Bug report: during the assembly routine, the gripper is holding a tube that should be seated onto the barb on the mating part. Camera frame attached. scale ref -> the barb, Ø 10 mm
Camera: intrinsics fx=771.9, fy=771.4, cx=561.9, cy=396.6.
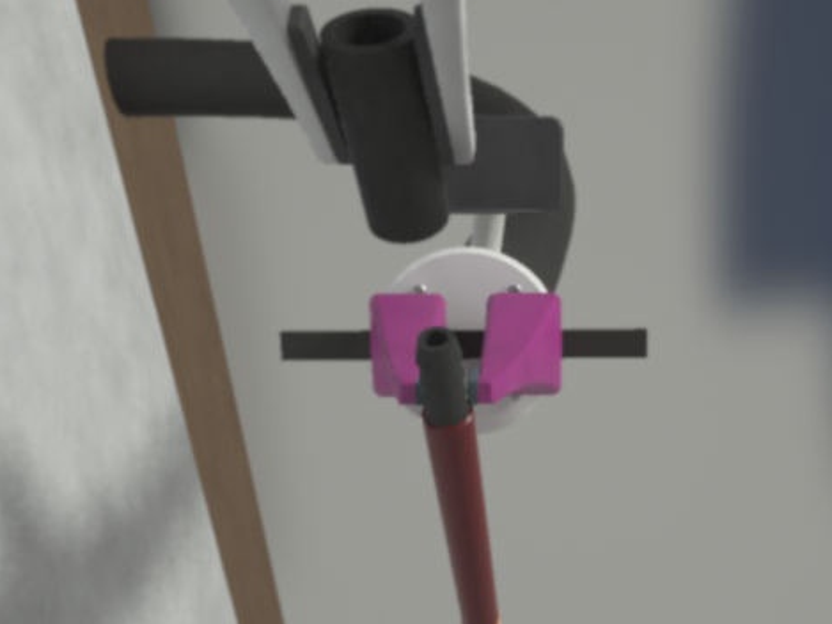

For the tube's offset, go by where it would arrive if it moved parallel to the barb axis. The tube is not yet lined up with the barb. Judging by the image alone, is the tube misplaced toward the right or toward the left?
Toward the left
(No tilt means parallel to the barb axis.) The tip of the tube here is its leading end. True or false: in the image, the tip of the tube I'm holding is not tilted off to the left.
True
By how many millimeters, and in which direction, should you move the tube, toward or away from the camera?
1.2 mm toward the camera
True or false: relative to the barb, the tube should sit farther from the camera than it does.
False
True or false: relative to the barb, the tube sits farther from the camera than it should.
True
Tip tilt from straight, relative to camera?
3° away from the camera.
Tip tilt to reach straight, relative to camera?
3° toward the camera.
